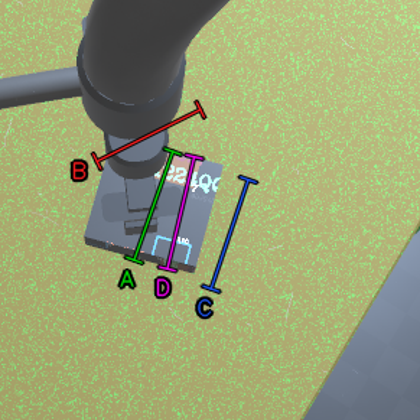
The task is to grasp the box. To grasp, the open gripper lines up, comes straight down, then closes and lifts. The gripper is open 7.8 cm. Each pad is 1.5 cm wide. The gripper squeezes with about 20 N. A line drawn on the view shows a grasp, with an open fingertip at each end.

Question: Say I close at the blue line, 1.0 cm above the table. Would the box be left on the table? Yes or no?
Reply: Yes
